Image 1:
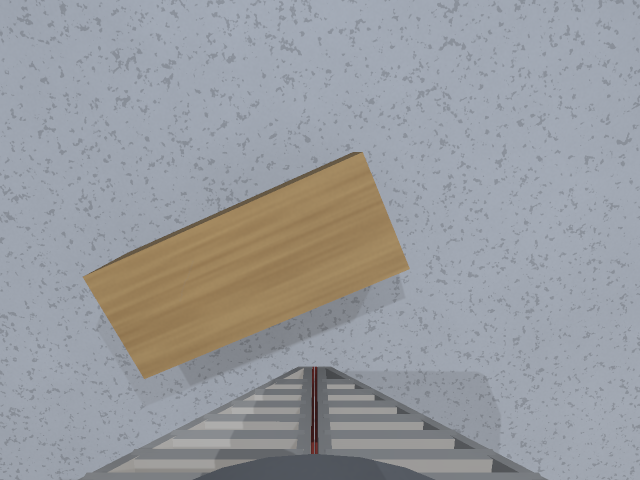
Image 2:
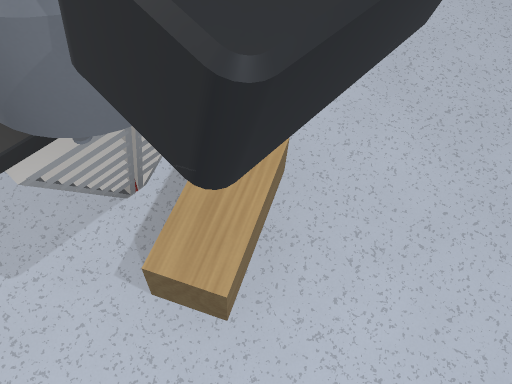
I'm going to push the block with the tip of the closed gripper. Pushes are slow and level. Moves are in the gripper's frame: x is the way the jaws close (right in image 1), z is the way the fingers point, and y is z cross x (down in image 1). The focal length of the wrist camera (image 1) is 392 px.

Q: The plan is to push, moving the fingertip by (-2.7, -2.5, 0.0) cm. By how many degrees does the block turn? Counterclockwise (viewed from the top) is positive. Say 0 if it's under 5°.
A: -25

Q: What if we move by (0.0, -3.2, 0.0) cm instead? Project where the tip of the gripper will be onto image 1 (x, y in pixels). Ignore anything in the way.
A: (315, 276)

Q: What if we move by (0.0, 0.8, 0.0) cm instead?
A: (314, 405)
